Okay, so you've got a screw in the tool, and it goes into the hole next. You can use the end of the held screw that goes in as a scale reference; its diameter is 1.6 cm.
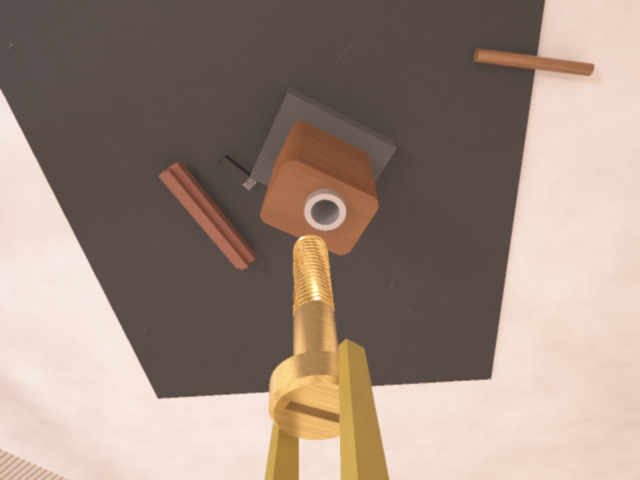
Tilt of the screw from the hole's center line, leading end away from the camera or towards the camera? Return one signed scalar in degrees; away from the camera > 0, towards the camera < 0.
0
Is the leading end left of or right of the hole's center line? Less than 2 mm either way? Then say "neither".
Left
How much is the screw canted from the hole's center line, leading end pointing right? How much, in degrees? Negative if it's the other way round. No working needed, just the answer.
-4
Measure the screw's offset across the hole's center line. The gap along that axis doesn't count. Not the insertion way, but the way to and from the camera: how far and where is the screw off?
5 mm too close to the camera
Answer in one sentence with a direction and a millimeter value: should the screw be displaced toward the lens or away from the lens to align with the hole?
It should be displaced 5 mm away from the lens.
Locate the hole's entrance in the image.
(325, 212)
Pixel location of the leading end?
(310, 248)
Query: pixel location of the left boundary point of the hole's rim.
(310, 211)
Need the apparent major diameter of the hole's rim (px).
29 px
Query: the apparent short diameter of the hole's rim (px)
25 px
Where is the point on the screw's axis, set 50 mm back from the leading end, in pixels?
(314, 322)
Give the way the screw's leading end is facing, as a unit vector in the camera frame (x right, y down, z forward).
[-0.04, -0.54, 0.84]
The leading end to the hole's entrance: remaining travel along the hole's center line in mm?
45 mm
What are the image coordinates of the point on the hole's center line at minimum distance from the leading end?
(324, 257)
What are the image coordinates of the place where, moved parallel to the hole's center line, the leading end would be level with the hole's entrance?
(313, 203)
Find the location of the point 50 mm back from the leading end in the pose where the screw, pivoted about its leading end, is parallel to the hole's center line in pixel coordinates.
(304, 322)
